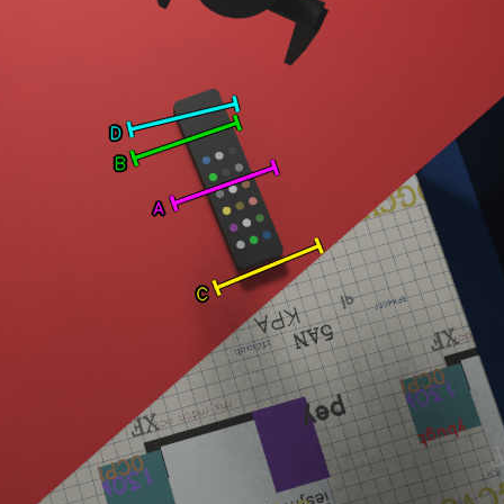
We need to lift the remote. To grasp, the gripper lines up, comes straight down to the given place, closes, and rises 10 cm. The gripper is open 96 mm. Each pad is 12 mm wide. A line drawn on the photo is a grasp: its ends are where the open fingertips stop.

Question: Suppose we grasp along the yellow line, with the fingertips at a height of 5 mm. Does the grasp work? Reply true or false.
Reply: false
